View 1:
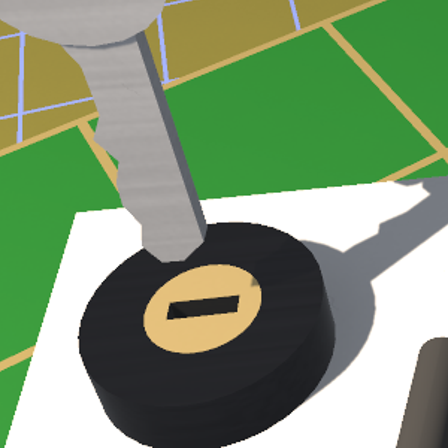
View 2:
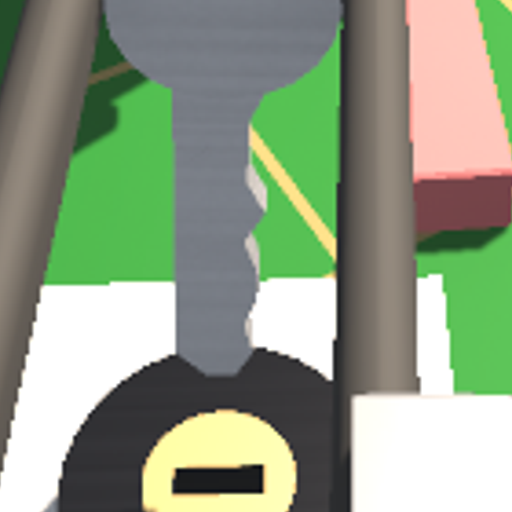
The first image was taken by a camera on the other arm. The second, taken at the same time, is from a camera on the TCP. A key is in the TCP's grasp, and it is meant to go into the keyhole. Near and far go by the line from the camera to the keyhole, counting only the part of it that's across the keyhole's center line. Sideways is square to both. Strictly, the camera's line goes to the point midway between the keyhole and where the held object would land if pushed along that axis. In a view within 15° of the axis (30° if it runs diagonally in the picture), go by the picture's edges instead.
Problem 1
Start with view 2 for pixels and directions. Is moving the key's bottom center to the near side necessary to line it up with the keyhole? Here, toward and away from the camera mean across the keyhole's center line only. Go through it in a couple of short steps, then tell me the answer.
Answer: View 2: bottom at (222, 363), keyhole at (219, 480)
View 1: bottom at (175, 253), keyhole at (203, 307)
Let g be the gap along the axis, d the offset away from view 2's camera, and s the offset to the right in view 2
s ≈ 0.2 mm
In view 2 it looks 9.4 mm out along the axis: 0.59 g + 0.81 d = 9.4
In view 1 it looks 7.3 mm out along the axis: 0.69 g - 0.68 d + 0.24 s = 7.3
Solving: g = 12.8 mm, d = 2.3 mm
Answer: yes
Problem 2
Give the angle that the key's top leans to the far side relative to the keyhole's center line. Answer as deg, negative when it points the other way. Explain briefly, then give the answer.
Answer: If it were straight, the key would be seen about 39° from end-on
It's seen about 39° from end-on
Its top leans 39 - 39 = 0°
Answer: 0
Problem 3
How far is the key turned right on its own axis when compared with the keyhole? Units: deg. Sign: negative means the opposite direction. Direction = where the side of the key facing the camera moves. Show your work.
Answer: Across its bottom, its midline runs from (208, 362) to (235, 363)
Matched to the keyhole, that would run from (208, 363) to (235, 362)
So it's rolled about 2° left
Answer: -2
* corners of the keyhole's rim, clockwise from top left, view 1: (169, 302), (239, 295), (237, 312), (166, 320)
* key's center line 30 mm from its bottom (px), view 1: (106, 60)
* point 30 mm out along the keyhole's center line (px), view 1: (142, 134)
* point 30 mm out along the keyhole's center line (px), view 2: (220, 247)
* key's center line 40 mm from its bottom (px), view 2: (224, 22)
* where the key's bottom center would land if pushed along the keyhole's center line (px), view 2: (221, 457)
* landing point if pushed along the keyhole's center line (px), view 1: (199, 322)
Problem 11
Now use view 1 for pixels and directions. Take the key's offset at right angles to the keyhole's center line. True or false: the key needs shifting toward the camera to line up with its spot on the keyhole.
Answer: False
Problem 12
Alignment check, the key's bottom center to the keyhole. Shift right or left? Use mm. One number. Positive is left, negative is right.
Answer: -1.0
